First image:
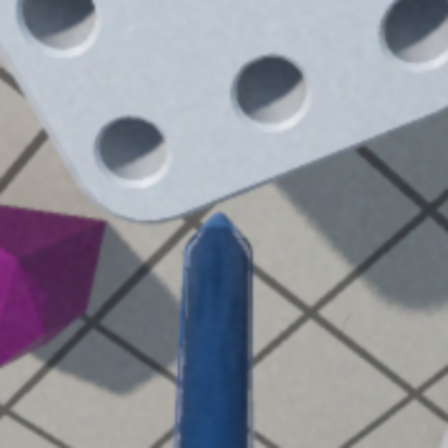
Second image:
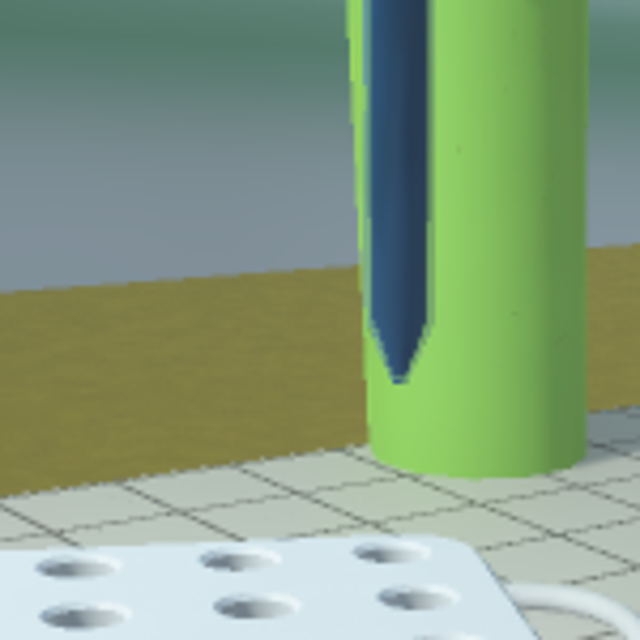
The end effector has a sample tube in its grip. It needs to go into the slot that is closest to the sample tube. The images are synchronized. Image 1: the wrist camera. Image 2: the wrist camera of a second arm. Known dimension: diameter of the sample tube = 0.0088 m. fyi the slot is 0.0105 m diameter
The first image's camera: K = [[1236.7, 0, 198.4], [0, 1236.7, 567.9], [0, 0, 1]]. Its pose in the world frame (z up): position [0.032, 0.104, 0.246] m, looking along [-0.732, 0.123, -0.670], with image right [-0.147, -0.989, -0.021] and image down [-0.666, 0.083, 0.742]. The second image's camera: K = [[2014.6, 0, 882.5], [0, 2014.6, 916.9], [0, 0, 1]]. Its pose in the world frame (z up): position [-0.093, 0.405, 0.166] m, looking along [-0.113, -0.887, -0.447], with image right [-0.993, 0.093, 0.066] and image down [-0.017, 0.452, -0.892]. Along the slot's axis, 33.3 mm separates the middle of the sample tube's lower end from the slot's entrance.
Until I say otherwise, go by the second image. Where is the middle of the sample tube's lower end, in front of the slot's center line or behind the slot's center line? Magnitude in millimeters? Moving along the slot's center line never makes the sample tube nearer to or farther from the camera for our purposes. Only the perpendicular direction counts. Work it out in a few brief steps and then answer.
The second image: tip at (399, 382), slot at (419, 596)
The first image: tip at (219, 219), slot at (271, 94)
Let g be the gap along the axis, d the offset away from the second image's camera, and s the offset to the right in the second image
s ≈ -1.6 mm
In the second image it looks 29.4 mm out along the axis: 0.95 g + 0.31 d = 29.4
In the first image it looks -7.4 mm across the axis (right is positive): 0.98 d + 0.19 s = -7.4
Solving: g = 33.3 mm, d = -7.2 mm
Answer: in front, 7.2 mm
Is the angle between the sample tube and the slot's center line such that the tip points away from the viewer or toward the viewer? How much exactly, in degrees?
away, 1°
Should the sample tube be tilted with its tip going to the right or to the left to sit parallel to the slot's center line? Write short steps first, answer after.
Tip at (399, 382)
30 mm back along its center line: (398, 152)
If it were straight, that would be at (390, 151)
The difference has a component of 8.8 px to the right
At about 7.81 px/mm, that's 8.8 / 7.81 = 1.1 mm
Its back end leans asin(1.1 / 30) = 2° that way, so its tip points to the left
Answer: right
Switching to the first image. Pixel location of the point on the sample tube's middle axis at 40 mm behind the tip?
(213, 431)
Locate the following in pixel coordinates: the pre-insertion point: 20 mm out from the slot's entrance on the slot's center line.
(273, 164)
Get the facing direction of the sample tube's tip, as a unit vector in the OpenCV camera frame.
[0.03, -0.77, 0.64]
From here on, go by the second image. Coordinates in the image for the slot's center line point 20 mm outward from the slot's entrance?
(413, 463)
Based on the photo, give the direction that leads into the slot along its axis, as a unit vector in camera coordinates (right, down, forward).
[-0.07, 0.89, 0.45]
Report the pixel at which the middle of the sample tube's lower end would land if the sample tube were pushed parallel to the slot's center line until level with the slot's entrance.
(408, 612)
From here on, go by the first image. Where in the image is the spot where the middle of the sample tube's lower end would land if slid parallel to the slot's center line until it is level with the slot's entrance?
(221, 96)
